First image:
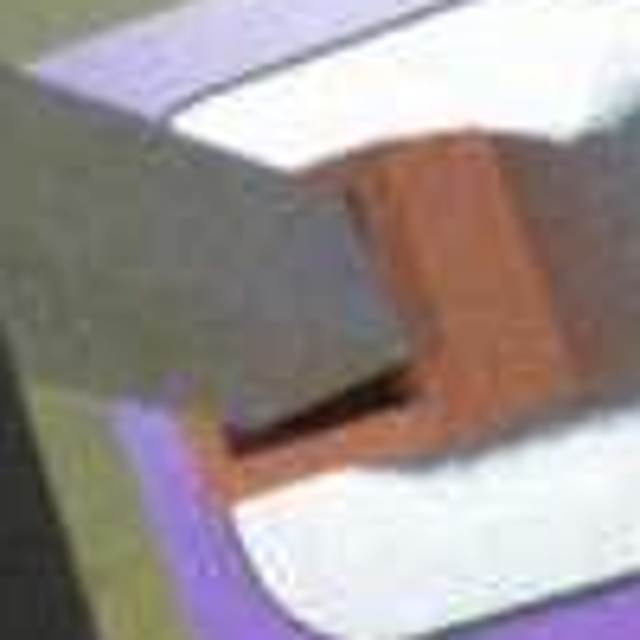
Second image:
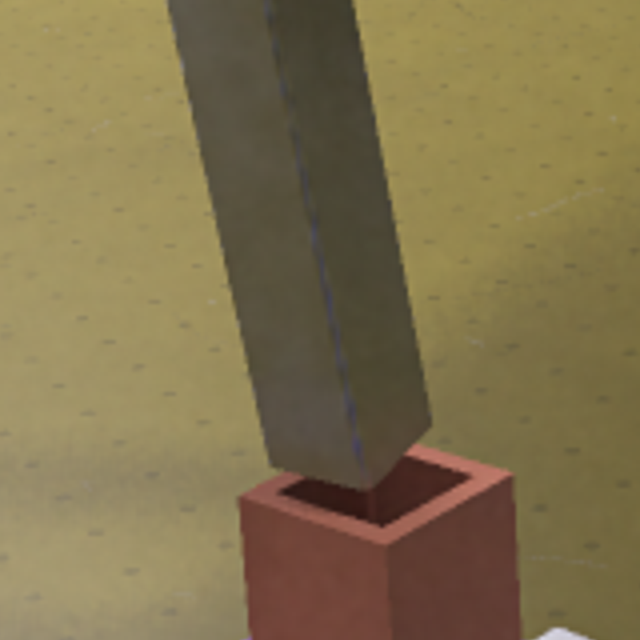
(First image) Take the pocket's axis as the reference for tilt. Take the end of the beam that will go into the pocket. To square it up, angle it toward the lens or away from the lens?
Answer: Away from the lens

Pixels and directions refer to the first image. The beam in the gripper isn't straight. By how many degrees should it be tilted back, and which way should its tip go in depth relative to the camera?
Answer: 3°, tip away from the camera

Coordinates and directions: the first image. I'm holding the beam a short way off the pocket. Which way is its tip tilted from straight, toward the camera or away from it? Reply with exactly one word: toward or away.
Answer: toward

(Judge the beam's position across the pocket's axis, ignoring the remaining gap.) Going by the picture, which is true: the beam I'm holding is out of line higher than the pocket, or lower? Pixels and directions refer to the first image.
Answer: higher

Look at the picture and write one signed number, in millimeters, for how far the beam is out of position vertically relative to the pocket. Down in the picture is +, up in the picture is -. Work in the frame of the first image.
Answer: -1.0 mm

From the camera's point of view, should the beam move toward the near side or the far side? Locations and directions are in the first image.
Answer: Toward the far side.

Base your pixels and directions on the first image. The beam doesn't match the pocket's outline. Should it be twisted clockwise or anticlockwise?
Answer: clockwise

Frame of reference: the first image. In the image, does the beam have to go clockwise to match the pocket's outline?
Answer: Yes.

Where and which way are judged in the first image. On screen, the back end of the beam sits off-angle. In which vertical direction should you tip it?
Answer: Down

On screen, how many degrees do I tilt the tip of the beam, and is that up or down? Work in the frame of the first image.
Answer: 11°, up
